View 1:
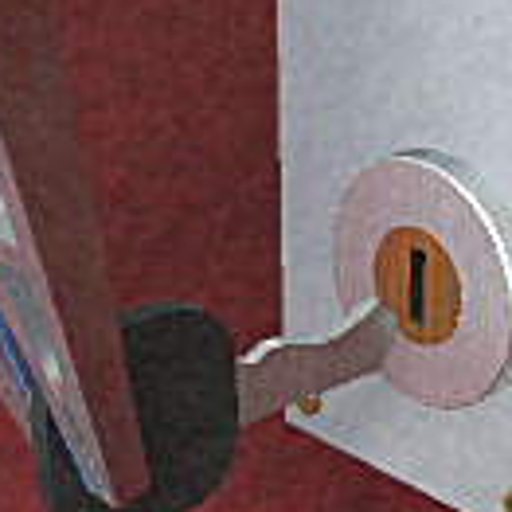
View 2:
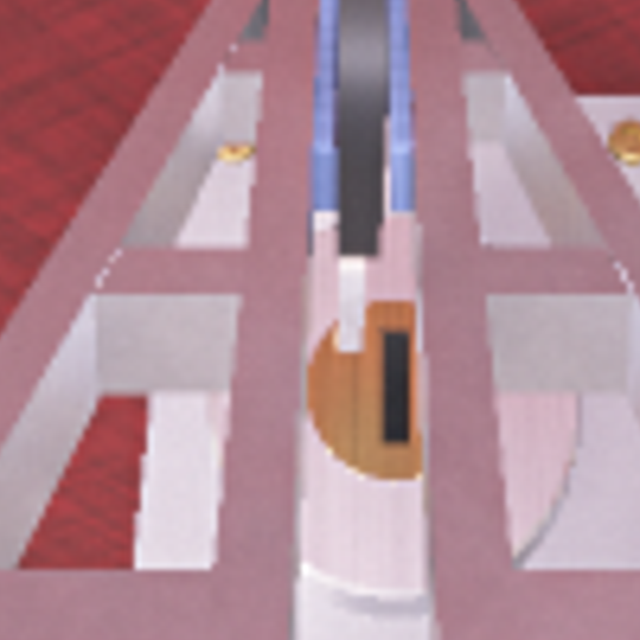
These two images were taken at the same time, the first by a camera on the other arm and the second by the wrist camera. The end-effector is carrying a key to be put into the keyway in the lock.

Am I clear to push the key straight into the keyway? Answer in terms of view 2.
Not yet. Move the key 4 mm to the right and 1 mm nearer to the camera. Then slide it straight in.
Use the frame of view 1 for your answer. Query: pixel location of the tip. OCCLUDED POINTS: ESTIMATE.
(391, 325)
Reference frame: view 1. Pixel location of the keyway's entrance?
(417, 286)
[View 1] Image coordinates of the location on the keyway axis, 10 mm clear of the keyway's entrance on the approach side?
(357, 310)
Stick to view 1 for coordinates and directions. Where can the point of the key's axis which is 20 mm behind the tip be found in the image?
(259, 376)
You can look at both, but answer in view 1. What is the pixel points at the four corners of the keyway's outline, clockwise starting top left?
(410, 246), (425, 252), (423, 326), (408, 319)
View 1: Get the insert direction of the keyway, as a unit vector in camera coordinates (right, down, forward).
[0.73, -0.37, 0.57]
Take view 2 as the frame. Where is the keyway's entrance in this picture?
(394, 386)
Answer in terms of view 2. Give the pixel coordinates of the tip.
(349, 321)
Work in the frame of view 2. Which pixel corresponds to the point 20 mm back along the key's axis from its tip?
(354, 181)
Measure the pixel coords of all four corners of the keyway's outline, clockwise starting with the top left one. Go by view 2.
(379, 330), (408, 330), (410, 446), (379, 446)
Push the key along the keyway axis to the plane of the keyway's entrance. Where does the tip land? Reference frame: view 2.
(350, 370)
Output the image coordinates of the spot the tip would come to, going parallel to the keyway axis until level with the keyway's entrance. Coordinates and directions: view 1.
(439, 306)
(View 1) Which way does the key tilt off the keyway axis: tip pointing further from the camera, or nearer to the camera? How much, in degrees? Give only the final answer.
nearer, 1°
